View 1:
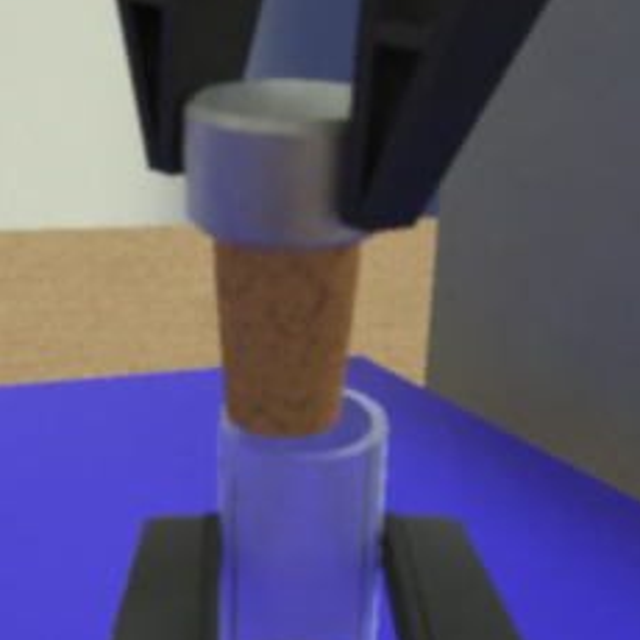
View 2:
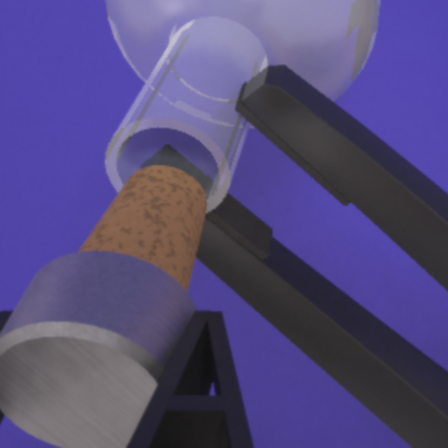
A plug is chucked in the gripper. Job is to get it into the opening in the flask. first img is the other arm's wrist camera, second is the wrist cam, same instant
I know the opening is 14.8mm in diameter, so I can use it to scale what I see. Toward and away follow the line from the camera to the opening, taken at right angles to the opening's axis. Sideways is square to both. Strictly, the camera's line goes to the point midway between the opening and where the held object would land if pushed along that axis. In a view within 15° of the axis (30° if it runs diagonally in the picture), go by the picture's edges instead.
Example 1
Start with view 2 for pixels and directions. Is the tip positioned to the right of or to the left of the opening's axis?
right
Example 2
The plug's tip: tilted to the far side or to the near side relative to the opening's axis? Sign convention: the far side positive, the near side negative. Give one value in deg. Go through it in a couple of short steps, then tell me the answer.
Tip at (165, 199)
30 mm back along its center line: (89, 372)
If it were straight, that would be at (89, 372)
The difference has a component of 0.0 px to the far side
At about 5.99 px/mm, that's 0.0 / 5.99 = 0.0 mm
Its tail end leans asin(0.0 / 30) = 0° that way
Answer: 0
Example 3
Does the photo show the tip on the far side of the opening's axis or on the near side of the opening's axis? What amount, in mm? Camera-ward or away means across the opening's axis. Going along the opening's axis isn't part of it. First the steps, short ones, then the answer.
View 2: tip at (165, 199), opening at (167, 170)
View 1: tip at (282, 410), opening at (303, 417)
Let g be the gap along the axis, d the offset away from view 2's camera, and s the offset to the right in view 2
s ≈ 1.4 mm
In view 2 it looks 3.8 mm out along the axis: 0.64 g + 0.77 d - 0.01 s = 3.8
In view 1 it looks 0.6 mm out along the axis: 0.88 g - 0.22 d - 0.41 s = 0.6
Solving: g = 2.1 mm, d = 3.2 mm
Answer: 3.2 mm to the far side
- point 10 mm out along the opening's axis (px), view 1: (305, 331)
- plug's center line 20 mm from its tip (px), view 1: (287, 229)
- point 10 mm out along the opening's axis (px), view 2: (147, 215)
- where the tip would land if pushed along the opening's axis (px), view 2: (169, 190)
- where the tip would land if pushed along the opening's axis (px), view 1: (282, 428)
